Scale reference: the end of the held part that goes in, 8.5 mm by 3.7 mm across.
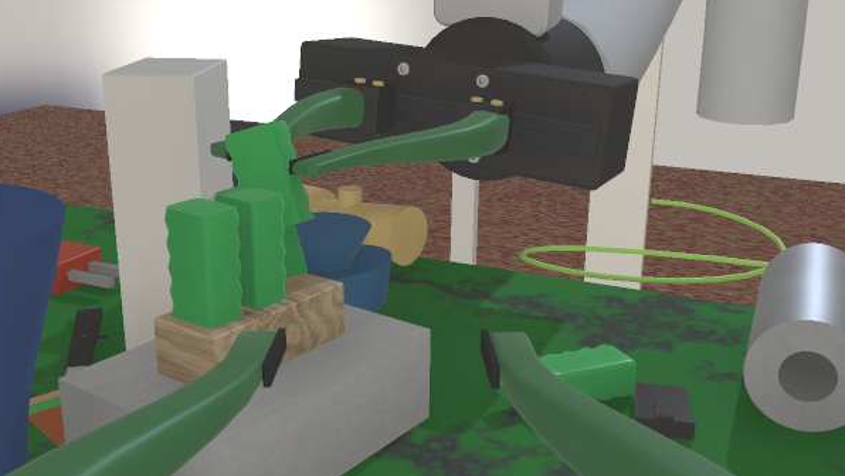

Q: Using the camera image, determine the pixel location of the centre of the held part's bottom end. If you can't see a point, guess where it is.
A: (297, 274)
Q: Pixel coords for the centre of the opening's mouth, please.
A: (293, 280)
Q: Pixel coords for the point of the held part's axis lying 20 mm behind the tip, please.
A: (278, 208)
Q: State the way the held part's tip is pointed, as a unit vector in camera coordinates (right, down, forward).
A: [0.27, 0.96, 0.08]
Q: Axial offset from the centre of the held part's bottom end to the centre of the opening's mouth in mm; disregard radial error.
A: 1.2 mm
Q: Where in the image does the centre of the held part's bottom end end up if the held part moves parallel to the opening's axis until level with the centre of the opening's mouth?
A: (297, 278)
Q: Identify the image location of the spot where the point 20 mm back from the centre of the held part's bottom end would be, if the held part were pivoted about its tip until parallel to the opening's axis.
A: (295, 208)
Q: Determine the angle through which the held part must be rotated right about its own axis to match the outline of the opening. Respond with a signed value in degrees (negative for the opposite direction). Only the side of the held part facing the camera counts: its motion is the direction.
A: -22
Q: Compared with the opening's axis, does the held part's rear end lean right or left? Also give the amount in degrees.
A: left, 14 degrees
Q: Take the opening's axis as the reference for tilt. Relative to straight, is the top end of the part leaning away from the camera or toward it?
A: It leans 15 degrees away from the camera.
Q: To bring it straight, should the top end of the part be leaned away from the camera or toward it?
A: Lean it 15 degrees toward the camera.
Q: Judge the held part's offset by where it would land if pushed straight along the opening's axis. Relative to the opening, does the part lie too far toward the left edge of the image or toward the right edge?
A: It lies too far toward the right edge.
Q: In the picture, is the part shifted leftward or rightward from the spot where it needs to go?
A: It's shifted rightward.
